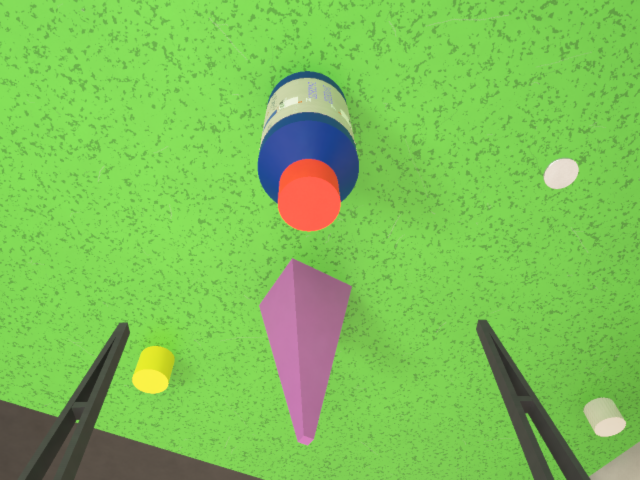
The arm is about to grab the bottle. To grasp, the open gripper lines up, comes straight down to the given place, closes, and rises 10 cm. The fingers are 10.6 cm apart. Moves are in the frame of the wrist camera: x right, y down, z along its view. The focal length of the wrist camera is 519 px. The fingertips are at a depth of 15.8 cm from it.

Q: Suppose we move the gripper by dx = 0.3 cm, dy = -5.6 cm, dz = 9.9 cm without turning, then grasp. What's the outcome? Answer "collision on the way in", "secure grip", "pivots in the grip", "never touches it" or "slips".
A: secure grip

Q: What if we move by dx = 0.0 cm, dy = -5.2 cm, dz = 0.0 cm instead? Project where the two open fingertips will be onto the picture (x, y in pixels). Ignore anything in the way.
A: [129, 154] and [477, 154]

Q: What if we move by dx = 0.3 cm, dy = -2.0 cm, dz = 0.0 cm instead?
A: [139, 262] and [487, 260]

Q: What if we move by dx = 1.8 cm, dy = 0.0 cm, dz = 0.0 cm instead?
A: [189, 327] and [536, 324]

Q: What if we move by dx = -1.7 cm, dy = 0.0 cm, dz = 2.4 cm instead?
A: [105, 316] and [408, 313]

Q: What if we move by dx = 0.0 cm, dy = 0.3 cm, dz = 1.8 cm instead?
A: [148, 326] and [460, 323]

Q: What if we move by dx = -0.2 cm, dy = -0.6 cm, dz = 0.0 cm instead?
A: [121, 306] and [469, 304]
